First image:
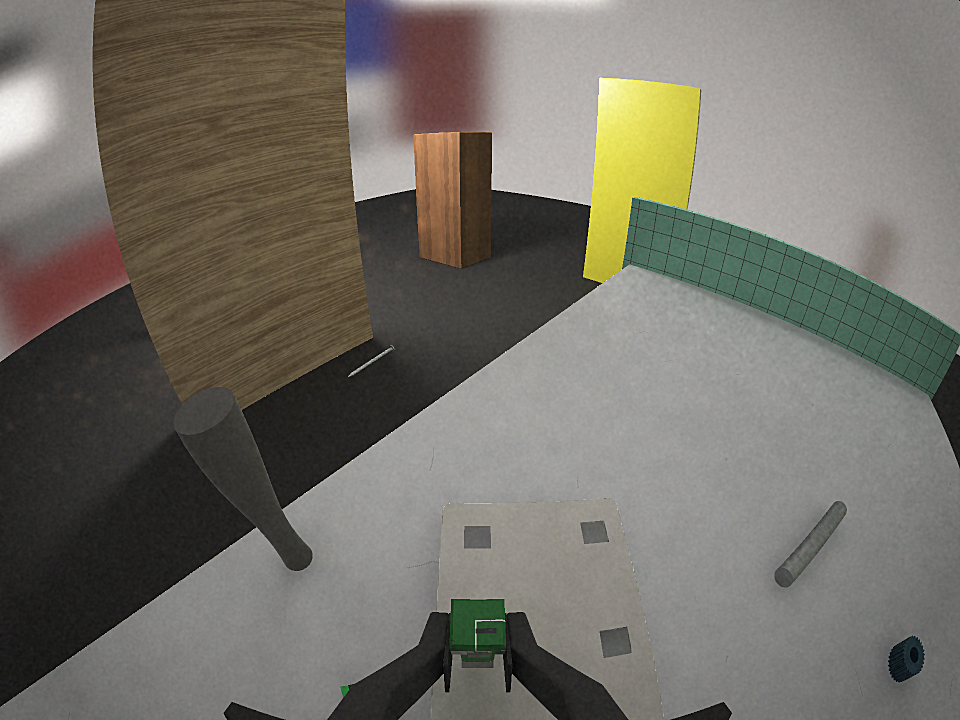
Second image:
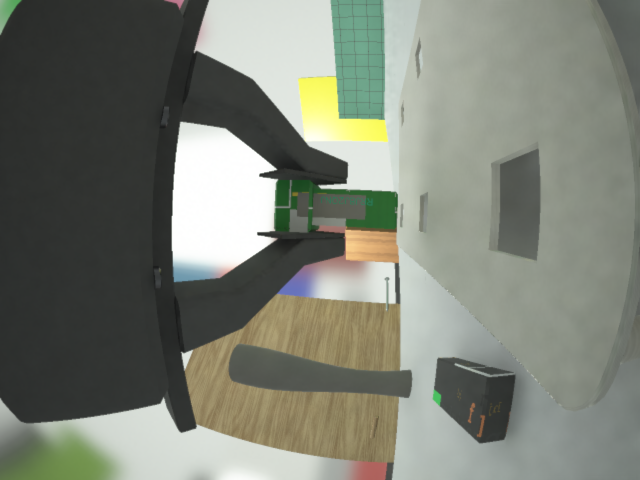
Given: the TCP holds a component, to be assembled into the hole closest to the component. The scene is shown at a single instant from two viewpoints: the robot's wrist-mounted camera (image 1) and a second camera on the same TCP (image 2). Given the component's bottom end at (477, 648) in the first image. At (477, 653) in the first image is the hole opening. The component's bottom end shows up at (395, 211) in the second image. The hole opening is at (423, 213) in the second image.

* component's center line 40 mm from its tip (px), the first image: (477, 624)
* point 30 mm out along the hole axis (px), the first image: (477, 639)
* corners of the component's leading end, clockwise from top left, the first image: (464, 636), (490, 636), (491, 660), (464, 660)
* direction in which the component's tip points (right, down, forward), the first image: [0.00, 0.81, 0.58]
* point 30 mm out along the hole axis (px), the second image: (341, 208)
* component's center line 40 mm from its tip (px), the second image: (288, 206)
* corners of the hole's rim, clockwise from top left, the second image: (420, 195), (428, 191), (426, 233), (418, 231)
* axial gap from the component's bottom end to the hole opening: 10.1 mm
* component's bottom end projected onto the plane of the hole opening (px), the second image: (423, 212)
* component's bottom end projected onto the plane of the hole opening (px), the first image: (477, 652)
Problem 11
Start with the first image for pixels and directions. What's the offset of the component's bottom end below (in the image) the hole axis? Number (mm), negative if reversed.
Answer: -0.3
